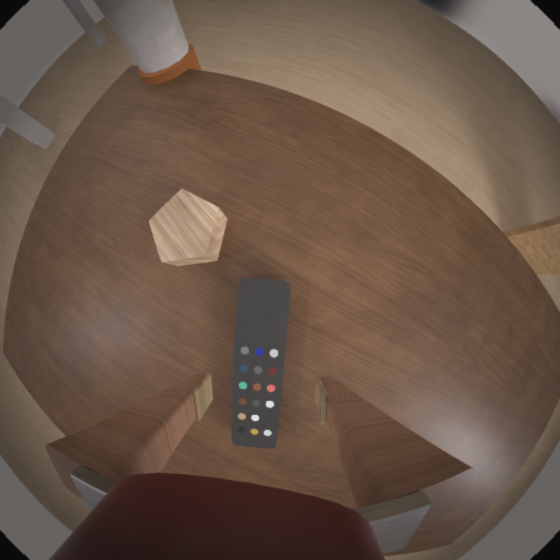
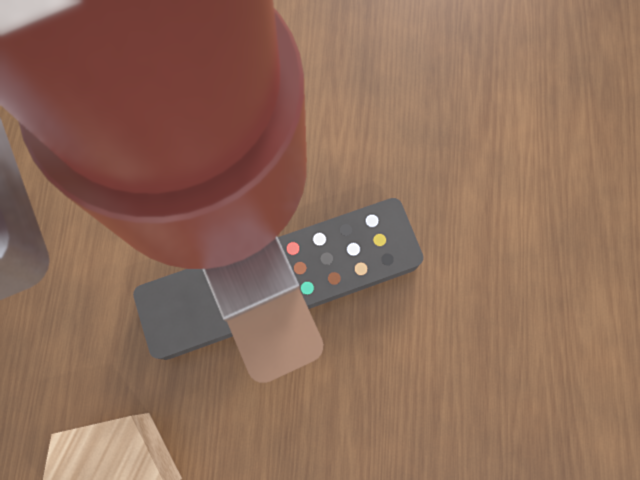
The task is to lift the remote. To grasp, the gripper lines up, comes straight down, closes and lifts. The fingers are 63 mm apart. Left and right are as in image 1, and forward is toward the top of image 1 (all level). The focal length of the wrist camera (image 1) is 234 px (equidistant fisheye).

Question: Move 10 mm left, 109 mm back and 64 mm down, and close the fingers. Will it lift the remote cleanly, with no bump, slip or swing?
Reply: No

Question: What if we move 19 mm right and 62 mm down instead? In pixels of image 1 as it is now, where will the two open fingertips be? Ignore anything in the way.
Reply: (253, 359) and (326, 358)

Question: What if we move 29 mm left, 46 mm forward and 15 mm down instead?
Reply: (176, 310) and (268, 312)

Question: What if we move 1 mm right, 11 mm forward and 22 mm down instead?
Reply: (221, 359) and (313, 361)

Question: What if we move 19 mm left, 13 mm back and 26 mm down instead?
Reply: (198, 386) and (282, 391)
